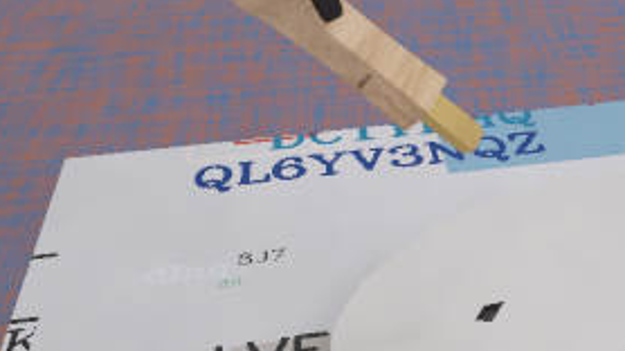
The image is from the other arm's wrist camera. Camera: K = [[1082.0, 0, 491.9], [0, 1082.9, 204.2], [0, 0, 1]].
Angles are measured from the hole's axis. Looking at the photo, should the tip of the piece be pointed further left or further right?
It should be pointed further left.
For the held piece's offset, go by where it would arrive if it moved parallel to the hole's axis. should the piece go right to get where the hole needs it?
no
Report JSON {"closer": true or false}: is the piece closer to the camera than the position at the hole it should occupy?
{"closer": false}
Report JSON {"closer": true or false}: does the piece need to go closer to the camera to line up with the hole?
{"closer": true}
